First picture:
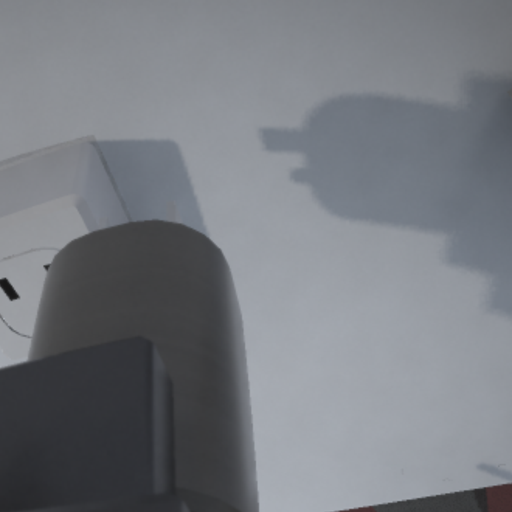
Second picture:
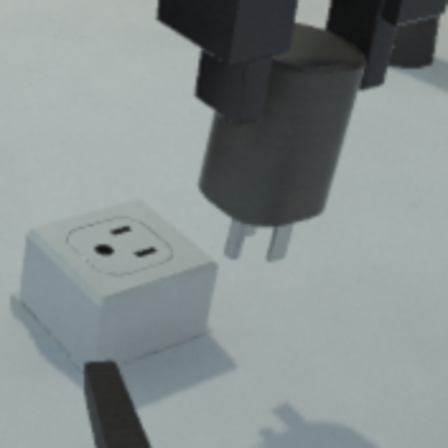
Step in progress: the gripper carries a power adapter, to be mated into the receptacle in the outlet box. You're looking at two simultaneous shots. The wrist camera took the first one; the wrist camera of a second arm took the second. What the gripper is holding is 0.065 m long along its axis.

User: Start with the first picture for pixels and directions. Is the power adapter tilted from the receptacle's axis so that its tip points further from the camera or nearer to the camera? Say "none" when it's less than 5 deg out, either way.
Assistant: none

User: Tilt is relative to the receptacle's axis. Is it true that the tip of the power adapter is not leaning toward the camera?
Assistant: Yes

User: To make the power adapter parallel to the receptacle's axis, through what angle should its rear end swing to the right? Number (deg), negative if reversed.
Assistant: 1.2

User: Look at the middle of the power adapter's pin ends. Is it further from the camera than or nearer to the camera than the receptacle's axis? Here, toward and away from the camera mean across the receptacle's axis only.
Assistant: nearer

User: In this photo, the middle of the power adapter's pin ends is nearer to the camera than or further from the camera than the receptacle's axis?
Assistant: nearer

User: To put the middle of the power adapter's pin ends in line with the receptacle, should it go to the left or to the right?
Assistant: left
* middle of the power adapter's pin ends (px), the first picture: [150, 242]
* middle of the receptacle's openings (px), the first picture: [40, 296]
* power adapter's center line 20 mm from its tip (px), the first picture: [146, 311]
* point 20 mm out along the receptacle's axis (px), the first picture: [29, 357]
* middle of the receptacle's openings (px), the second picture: [119, 245]
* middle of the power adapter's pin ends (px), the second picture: [246, 251]
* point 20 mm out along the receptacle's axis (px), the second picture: [128, 189]
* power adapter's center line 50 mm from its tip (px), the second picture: [286, 95]
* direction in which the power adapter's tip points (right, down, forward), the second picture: [-0.15, 0.91, 0.38]
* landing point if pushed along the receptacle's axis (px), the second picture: [238, 292]
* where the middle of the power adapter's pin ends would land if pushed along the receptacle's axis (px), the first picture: [150, 201]
